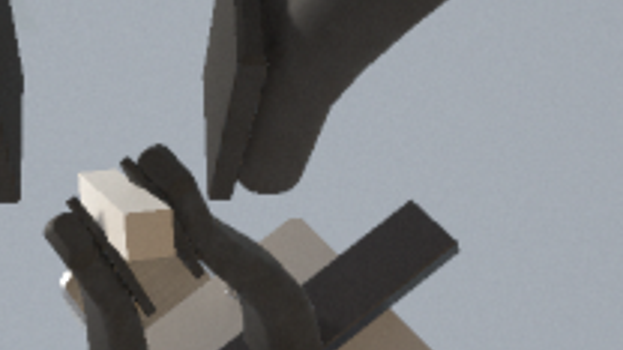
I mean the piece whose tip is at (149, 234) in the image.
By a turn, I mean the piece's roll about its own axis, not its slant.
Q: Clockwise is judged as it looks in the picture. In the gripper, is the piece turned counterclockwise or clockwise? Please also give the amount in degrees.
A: Clockwise, 31°
